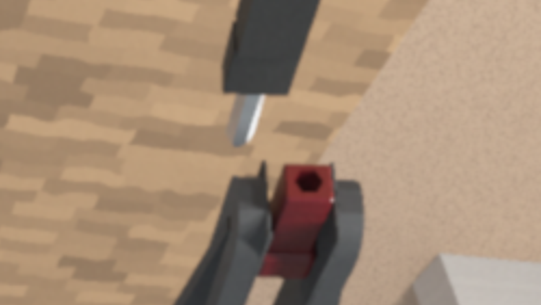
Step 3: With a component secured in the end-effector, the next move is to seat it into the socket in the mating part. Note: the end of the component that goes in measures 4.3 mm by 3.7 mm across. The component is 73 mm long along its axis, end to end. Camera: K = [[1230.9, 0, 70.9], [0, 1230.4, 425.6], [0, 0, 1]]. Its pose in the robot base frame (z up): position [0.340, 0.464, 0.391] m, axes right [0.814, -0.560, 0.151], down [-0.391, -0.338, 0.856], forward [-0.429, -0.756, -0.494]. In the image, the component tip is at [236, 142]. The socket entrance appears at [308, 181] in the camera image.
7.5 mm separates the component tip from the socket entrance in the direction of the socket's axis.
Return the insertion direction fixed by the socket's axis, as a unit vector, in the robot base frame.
[-0.59, -0.80, -0.14]

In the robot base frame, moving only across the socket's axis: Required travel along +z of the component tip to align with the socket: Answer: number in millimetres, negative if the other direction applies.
3.5

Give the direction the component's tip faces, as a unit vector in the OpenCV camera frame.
[-0.05, 0.38, 0.92]

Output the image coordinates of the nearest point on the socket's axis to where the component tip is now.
[319, 154]

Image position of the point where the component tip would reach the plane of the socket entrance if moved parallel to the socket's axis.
[227, 170]
